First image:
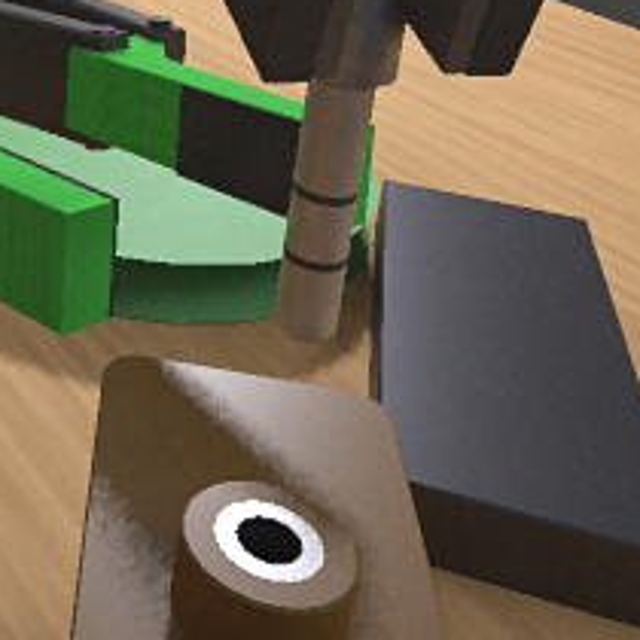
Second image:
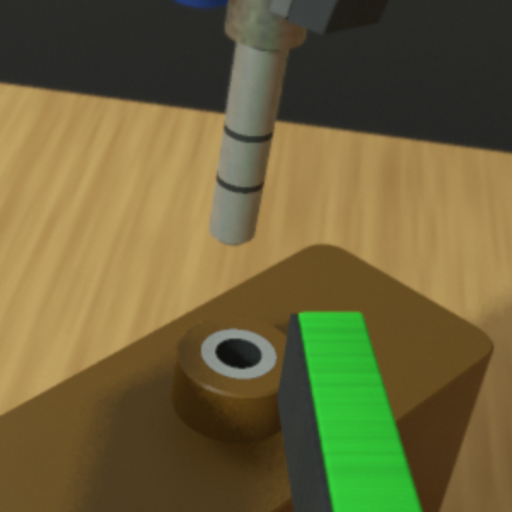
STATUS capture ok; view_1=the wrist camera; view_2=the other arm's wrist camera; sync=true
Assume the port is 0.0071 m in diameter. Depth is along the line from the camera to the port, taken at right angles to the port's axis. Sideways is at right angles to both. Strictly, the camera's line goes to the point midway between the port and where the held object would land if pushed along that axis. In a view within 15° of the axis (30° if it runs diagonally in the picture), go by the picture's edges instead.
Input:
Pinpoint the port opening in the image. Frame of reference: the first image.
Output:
[268, 540]
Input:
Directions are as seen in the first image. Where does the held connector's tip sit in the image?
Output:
[303, 329]
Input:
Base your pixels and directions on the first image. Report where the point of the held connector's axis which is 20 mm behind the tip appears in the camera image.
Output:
[329, 160]
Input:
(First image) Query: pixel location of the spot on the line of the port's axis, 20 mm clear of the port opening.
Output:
[295, 382]
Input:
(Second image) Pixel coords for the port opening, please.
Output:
[238, 353]
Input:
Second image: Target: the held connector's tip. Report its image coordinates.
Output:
[230, 236]
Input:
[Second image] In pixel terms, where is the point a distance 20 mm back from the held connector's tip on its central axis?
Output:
[252, 106]
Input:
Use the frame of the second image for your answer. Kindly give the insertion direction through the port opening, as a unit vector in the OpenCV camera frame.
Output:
[-0.04, 0.79, 0.61]
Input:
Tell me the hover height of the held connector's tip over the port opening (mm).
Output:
23.4 mm
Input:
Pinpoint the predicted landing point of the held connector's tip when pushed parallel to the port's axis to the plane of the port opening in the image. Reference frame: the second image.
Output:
[214, 363]
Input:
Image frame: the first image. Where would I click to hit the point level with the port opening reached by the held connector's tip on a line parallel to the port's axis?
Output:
[272, 511]
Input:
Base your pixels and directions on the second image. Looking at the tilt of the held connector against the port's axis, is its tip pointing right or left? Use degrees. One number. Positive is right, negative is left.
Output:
-2
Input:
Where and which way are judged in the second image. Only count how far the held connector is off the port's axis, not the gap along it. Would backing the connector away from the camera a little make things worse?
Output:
No
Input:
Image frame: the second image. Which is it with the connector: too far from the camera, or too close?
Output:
Too close to the camera, 3.2 mm.
